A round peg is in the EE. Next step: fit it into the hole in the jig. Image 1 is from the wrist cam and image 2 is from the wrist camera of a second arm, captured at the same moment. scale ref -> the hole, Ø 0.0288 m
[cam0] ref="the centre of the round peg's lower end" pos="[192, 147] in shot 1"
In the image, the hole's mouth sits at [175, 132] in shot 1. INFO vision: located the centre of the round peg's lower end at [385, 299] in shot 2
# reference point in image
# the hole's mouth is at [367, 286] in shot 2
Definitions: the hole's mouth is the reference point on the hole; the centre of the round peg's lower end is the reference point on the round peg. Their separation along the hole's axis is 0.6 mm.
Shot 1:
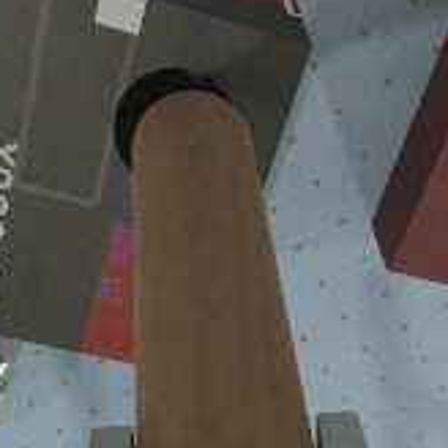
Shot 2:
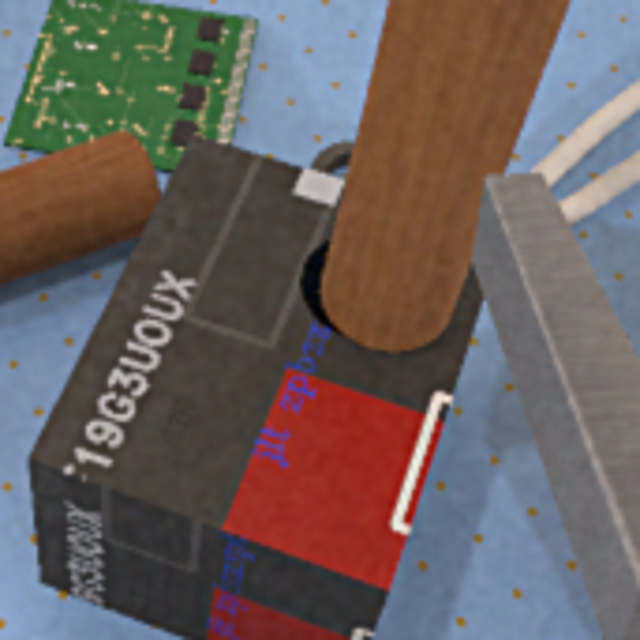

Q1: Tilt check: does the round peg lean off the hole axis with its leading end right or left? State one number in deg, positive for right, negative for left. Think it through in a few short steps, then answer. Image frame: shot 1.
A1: Leading end at [192, 147]
50 mm back along its center line: [204, 261]
If it were straight, that would be at [199, 255]
The difference has a component of 4.4 px right
At about 5.12 px/mm, that's 4.4 / 5.12 = 0.9 mm
Its rear end leans asin(0.9 / 50) = 1° that way, so its leading end points left
So: -1
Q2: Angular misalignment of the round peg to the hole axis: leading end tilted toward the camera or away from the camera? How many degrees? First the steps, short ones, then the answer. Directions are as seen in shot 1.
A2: If it were straight, the round peg would be seen about 23° from end-on
It's seen about 25° from end-on
Its rear end leans 25 - 23 = 2° away from the camera, so its leading end points toward the camera
So: Toward, 2°
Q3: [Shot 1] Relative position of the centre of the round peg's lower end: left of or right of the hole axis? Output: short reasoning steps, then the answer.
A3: Leading end at [192, 147], hole at [175, 132]
Gap along the axis ≈ 0.6 mm
Pushed straight in, it lands at [192, 146]
Its miss has a component of 15.4 px right
Scale that way ≈ 4.34 px/mm
Offset = 15.4 / 4.34 = 3.5 mm
So: Right
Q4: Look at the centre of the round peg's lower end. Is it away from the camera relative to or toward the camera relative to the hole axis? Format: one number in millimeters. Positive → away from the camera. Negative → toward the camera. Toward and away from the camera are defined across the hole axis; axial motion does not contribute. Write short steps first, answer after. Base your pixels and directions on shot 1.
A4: Shot 1: leading end at [192, 147], hole at [175, 132]
Shot 2: leading end at [385, 299], hole at [367, 286]
Let g be the gap along the axis, d the offset away from shot 1's camera, and s the offset to the right in shot 1
s ≈ 3.6 mm
In shot 1 it looks 3.5 mm out along the axis: 0.38 g + 0.92 d - 0.02 s = 3.5
In shot 2 it looks -1.8 mm out along the axis: 0.61 g - 0.78 d + 0.17 s = -1.8
Solving: g = 0.7 mm, d = 3.6 mm
So: 3.6
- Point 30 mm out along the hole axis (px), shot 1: [178, 190]
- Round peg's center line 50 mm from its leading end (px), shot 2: [433, 143]
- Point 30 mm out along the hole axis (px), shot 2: [389, 194]
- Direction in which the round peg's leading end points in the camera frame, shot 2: [-0.03, 0.54, 0.84]
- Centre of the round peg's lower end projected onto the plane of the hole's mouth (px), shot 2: [385, 300]
